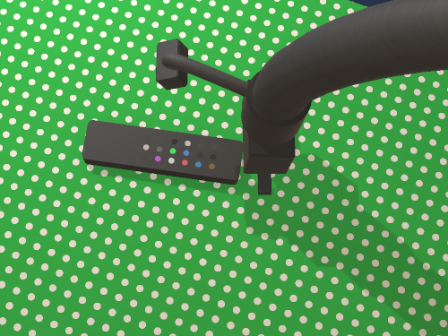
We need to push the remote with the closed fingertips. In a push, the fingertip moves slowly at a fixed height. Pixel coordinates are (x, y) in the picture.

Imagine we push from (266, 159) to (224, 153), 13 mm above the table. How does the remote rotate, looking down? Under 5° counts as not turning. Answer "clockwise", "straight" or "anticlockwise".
straight
